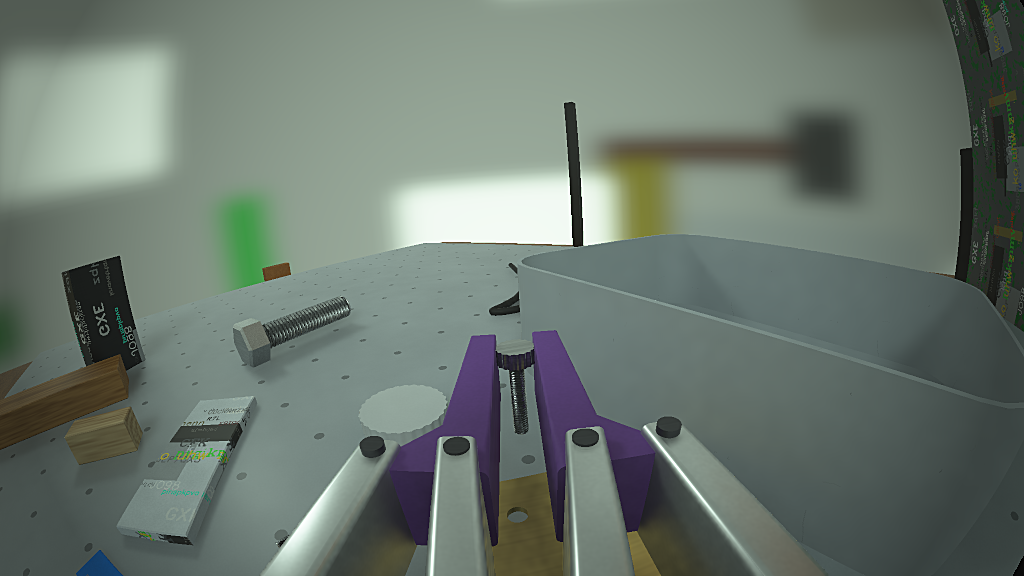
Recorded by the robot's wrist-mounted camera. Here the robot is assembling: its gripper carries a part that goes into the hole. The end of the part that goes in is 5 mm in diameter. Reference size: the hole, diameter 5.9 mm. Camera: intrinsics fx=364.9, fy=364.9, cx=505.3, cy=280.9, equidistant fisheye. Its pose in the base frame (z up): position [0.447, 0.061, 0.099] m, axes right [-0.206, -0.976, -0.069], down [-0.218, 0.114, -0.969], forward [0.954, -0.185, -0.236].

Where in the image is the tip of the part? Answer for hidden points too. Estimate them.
(521, 430)

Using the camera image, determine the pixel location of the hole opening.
(517, 514)

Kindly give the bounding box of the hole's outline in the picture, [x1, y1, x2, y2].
[506, 506, 528, 522]

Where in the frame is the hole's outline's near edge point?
(518, 522)

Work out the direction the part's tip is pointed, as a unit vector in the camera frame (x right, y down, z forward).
[0.08, 0.97, 0.22]

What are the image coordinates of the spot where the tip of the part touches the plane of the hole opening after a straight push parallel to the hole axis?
(522, 445)

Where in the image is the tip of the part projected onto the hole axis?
(516, 499)

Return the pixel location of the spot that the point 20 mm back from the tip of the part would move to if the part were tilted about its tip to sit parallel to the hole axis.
(518, 378)

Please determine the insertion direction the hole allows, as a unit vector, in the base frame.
[0.00, 0.00, -1.00]

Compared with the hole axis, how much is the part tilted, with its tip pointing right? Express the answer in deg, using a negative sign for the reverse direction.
1

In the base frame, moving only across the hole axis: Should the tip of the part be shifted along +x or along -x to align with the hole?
-x

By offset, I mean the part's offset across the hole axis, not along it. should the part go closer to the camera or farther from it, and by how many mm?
closer to the camera, 31 mm
